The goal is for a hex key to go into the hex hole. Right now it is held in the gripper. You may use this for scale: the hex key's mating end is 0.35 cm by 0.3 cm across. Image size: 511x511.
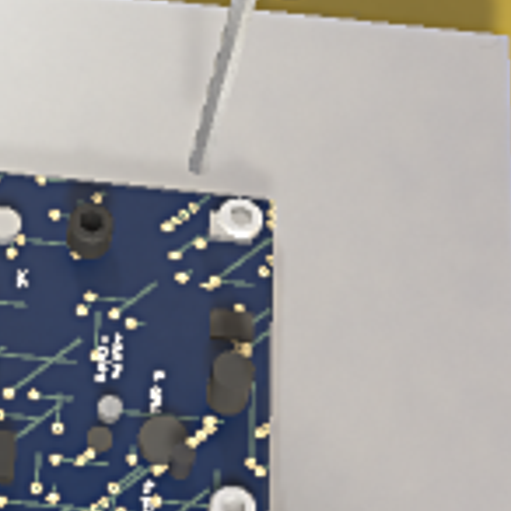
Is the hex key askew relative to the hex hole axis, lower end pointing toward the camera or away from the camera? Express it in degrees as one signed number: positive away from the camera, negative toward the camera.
5
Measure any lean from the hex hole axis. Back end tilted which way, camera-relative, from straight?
Toward the camera.
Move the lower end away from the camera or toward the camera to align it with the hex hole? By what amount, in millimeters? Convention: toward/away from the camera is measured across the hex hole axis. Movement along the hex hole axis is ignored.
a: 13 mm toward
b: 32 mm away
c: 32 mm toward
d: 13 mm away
a
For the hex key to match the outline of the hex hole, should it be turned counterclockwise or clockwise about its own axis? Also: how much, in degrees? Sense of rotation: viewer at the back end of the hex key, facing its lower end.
Can't tell exactly from this view: somewhere between 16° clockwise and 25° counterclockwise. A closer look or another angle would help.
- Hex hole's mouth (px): [91, 221]
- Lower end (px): [198, 166]
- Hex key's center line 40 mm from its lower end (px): [233, 38]
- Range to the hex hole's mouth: 49.2 cm
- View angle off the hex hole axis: 32°
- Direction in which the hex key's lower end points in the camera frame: [-0.07, 0.55, 0.83]
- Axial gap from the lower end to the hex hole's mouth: 2 mm
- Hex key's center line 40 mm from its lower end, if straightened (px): [233, 16]
